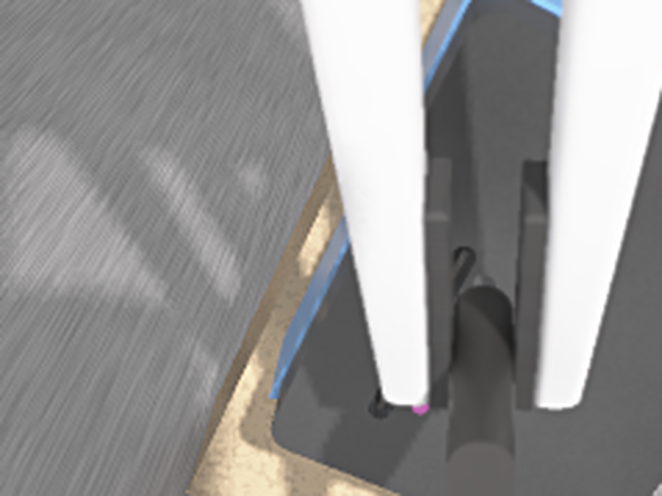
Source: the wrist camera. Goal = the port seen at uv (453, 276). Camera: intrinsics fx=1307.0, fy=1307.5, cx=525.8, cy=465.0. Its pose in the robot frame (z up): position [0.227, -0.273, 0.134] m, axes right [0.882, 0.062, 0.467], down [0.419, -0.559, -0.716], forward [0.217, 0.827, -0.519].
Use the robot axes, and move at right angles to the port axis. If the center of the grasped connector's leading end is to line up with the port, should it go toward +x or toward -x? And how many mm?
-x, 1.8 mm
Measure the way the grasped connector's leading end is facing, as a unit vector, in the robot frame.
[-0.09, 1.00, 0.00]
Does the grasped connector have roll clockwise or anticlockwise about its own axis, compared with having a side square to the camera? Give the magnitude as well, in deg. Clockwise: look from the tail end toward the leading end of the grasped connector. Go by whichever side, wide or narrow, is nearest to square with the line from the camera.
0 degrees
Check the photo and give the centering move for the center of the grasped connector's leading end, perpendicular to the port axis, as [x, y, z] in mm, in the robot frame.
[-1.8, -0.2, -4.4]
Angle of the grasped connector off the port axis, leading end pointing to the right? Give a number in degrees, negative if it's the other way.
0
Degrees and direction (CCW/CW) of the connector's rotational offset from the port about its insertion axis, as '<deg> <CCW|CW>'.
26 CCW
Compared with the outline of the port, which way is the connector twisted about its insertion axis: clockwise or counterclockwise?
It's twisted counterclockwise.
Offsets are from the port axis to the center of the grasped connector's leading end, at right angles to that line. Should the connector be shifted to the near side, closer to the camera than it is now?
No
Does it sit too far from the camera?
No.
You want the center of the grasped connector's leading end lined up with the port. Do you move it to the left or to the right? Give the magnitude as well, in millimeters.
Left, 3.4 mm
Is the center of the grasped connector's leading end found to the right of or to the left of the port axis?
Right
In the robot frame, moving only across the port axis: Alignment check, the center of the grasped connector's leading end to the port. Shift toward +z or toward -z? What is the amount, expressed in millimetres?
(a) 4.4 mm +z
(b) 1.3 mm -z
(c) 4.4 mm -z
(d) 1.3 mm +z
c
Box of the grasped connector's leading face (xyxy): [471, 274, 495, 340]
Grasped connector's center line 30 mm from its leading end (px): (480, 474)
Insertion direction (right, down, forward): [-0.02, -0.60, 0.80]
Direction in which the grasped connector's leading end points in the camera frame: [-0.02, -0.60, 0.80]
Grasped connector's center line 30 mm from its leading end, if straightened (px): (480, 474)
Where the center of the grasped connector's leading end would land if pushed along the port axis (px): (483, 253)
